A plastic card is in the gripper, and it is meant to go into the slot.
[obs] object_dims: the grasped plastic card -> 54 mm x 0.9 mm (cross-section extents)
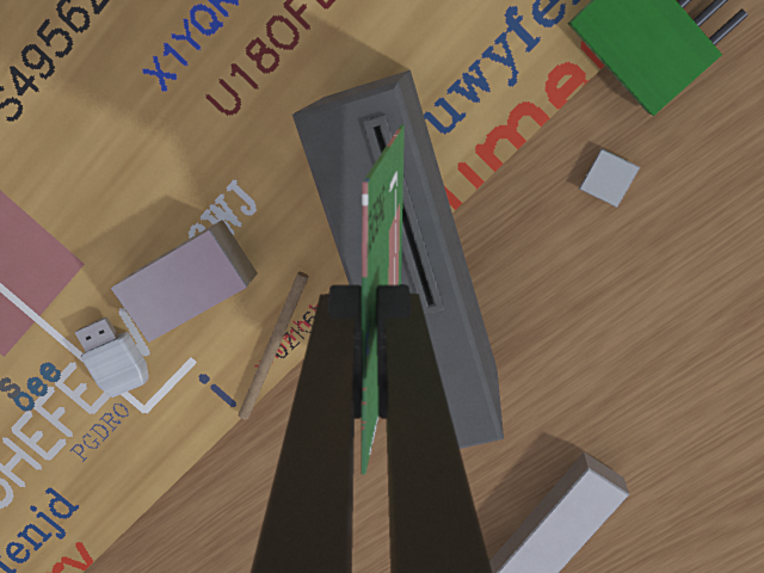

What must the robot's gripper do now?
Twist the plastic card 18.0° anticlockwise, as seen from its tail end. Shift the plastic card 1.4 mm toward the bottom of the picture. Then push it straight in.

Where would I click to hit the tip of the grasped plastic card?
(400, 224)

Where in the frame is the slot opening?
(404, 218)

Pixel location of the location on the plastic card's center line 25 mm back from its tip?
(393, 247)

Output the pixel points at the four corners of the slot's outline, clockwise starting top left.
(373, 128), (379, 126), (433, 303), (427, 304)

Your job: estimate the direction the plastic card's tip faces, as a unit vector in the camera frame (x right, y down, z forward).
[0.09, -0.30, 0.95]

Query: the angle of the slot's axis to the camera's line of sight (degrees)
14.0

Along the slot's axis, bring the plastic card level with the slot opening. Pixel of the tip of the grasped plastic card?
(403, 214)
